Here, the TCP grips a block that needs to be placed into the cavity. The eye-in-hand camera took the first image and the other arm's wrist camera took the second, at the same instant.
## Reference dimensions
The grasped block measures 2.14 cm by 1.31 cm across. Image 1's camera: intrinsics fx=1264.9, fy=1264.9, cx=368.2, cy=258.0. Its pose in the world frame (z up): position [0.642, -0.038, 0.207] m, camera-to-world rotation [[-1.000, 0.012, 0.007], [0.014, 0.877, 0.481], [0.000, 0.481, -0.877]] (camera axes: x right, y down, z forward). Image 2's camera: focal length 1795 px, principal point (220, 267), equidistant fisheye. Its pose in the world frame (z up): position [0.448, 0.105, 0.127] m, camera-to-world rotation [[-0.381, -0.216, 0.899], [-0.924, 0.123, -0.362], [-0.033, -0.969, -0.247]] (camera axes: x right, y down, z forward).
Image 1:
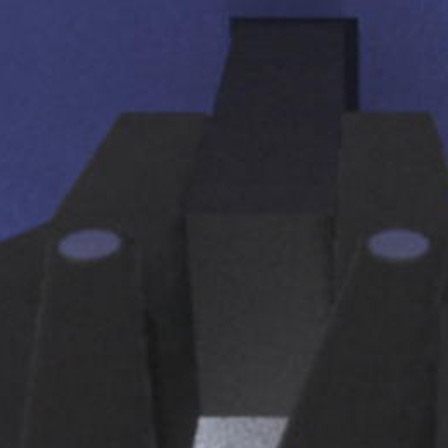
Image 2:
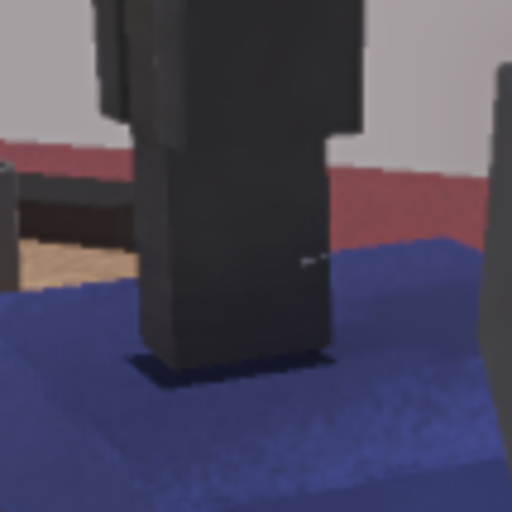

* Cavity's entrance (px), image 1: (296, 109)
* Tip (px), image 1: (292, 107)
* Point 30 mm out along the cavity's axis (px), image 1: (282, 216)
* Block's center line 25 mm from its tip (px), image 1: (281, 195)
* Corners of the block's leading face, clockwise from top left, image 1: (235, 24), (343, 24), (345, 184), (243, 184)
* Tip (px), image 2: (235, 345)
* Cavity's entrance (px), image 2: (229, 360)
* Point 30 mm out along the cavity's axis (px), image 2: (222, 130)
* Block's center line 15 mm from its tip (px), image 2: (231, 232)
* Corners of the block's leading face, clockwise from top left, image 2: (140, 343), (291, 321), (332, 347), (175, 371)
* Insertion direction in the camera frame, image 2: [0.03, 0.97, 0.25]
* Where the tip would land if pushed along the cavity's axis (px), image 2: (235, 358)
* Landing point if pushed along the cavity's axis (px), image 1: (292, 101)
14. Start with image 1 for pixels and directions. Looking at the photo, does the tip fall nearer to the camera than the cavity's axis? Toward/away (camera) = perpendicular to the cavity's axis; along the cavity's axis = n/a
Yes
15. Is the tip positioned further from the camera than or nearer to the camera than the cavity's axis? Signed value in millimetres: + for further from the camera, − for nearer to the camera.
-1.0
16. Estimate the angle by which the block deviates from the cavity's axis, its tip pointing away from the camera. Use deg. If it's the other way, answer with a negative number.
0
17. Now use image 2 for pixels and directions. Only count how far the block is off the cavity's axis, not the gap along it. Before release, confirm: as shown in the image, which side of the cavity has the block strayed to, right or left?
Right
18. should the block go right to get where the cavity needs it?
no
